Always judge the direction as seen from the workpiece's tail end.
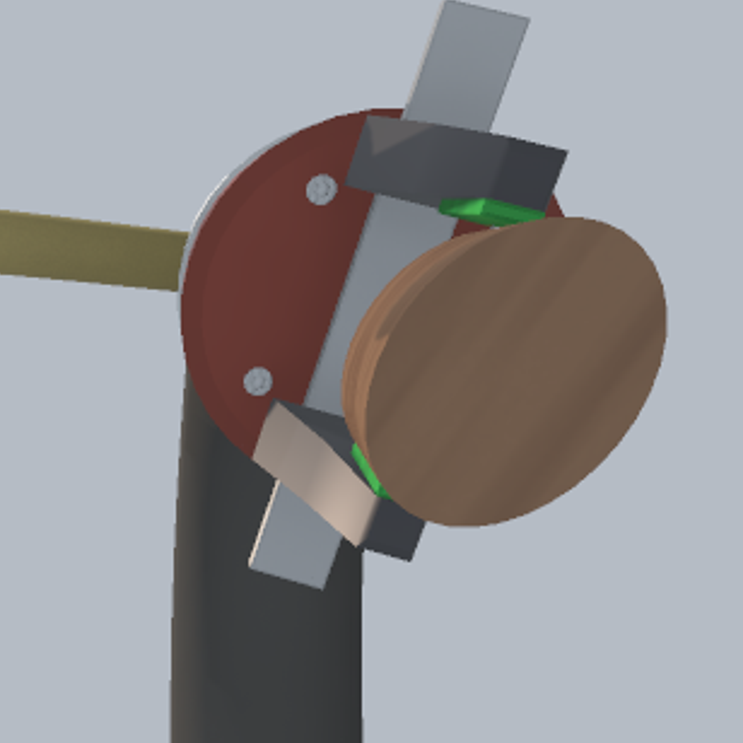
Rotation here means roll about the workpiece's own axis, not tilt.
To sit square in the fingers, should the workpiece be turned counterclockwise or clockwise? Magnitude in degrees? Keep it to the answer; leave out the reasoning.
Clockwise, 17°

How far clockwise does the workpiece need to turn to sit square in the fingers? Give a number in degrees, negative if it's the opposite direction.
17

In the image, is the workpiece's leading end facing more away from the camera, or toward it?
Toward
